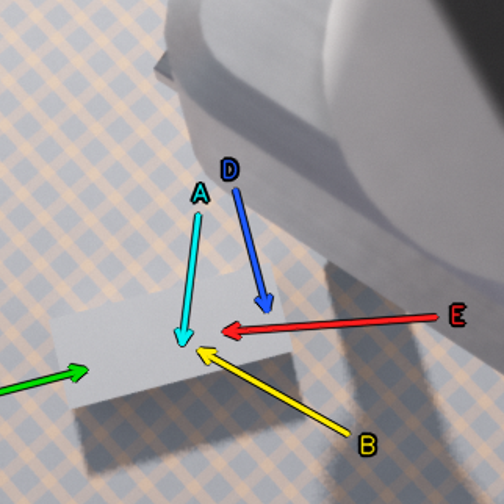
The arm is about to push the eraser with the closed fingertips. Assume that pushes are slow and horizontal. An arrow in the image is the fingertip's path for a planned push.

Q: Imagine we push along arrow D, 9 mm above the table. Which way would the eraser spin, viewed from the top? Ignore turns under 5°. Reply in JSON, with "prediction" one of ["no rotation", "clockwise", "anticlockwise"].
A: {"prediction": "clockwise"}
